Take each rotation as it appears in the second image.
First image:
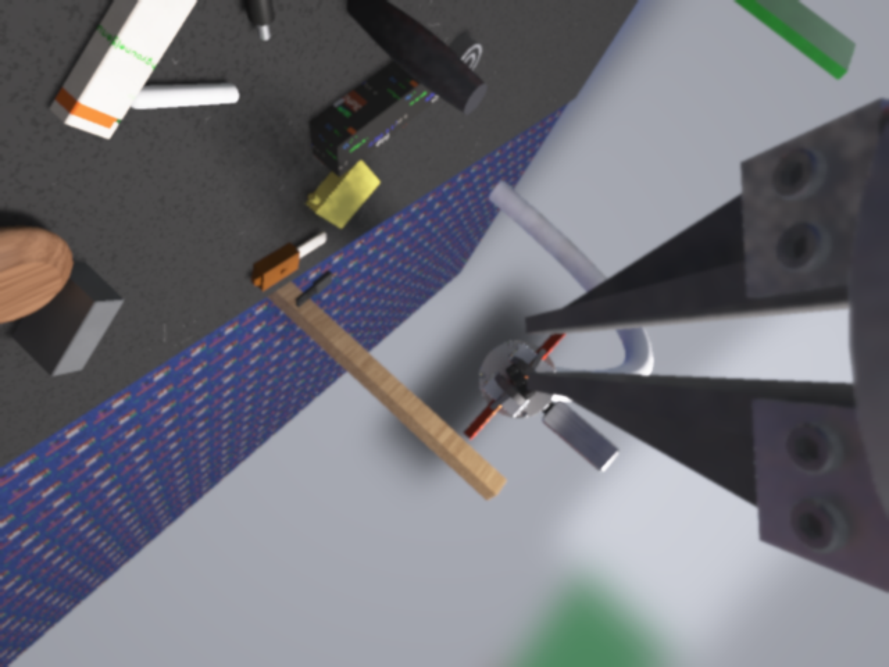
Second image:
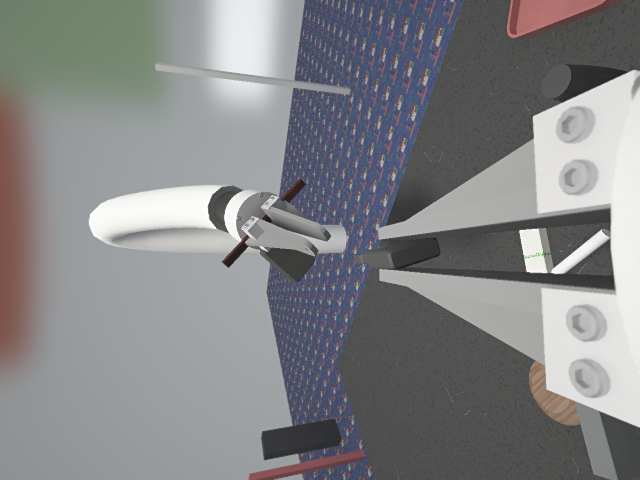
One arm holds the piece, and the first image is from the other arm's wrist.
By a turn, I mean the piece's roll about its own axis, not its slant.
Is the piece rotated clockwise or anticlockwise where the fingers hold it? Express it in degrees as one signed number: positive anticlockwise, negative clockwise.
15

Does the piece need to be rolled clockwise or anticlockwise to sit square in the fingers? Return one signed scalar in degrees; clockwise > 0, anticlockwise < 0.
15
